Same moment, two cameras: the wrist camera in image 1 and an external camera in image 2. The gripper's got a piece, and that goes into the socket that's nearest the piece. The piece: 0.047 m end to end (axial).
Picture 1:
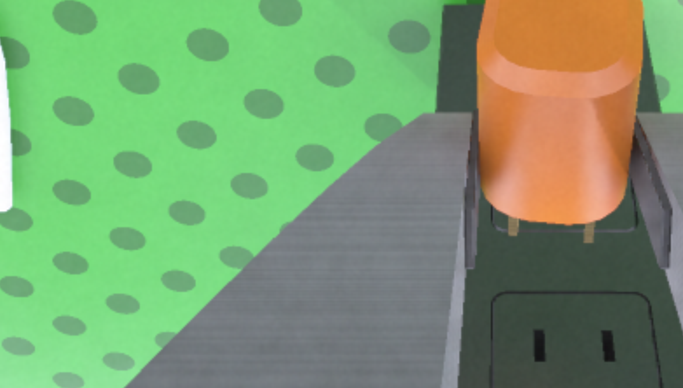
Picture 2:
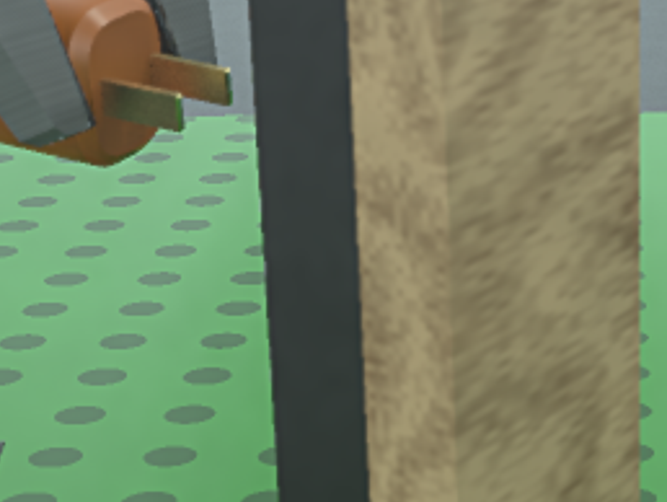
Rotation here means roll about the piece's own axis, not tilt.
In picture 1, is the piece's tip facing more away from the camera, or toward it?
away
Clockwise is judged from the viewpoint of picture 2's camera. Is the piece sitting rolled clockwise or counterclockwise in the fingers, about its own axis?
counterclockwise
